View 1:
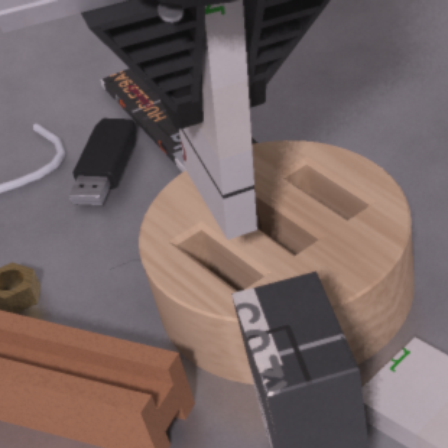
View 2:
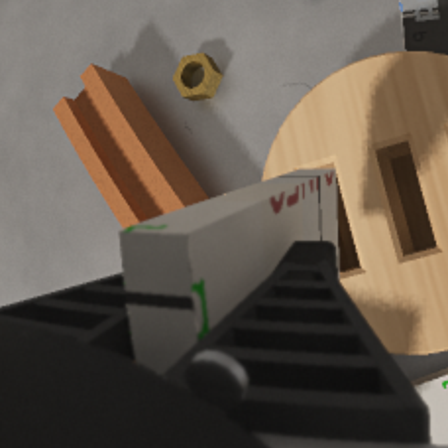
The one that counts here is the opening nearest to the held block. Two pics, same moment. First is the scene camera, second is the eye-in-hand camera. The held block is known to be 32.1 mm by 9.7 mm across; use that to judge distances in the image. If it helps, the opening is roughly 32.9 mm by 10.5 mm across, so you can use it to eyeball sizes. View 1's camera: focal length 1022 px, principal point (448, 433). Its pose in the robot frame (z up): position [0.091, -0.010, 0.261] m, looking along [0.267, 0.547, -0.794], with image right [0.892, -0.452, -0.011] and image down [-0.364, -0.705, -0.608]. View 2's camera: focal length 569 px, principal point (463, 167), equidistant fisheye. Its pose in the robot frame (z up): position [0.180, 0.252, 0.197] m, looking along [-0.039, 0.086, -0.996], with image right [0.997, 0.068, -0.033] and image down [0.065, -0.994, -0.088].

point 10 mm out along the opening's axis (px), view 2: (320, 219)
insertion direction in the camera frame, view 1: [0.01, 0.61, 0.79]
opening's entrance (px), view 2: (329, 219)
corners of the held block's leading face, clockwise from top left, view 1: (184, 168), (213, 159), (257, 230), (227, 240)
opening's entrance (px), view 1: (218, 256)
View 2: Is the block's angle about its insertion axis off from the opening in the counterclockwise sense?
No.
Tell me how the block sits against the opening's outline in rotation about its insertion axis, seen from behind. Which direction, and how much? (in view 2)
Clockwise, 16 degrees
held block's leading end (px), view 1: (220, 198)
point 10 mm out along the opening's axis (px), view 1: (213, 233)
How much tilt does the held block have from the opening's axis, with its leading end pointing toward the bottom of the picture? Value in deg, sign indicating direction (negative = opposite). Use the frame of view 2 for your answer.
-10
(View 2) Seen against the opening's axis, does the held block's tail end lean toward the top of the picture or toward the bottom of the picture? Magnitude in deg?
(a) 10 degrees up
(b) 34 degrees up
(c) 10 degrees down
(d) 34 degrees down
c
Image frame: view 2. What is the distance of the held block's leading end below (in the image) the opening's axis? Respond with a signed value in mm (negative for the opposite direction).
3.1
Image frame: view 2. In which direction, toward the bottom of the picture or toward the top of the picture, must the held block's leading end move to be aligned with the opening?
up
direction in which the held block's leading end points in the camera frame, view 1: [-0.12, 0.50, 0.86]
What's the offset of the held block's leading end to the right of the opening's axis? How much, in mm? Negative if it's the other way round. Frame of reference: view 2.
4.1
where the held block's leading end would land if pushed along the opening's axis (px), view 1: (234, 257)
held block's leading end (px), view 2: (319, 231)
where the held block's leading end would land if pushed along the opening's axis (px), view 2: (342, 230)
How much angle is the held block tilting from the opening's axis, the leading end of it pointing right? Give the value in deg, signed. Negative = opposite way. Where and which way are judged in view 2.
-3
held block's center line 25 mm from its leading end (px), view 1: (214, 138)
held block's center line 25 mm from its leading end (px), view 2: (292, 254)
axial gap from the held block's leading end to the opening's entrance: 24.4 mm
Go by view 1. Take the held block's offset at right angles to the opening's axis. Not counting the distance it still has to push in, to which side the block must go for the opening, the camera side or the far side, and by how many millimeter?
To the far side, 2.0 mm.
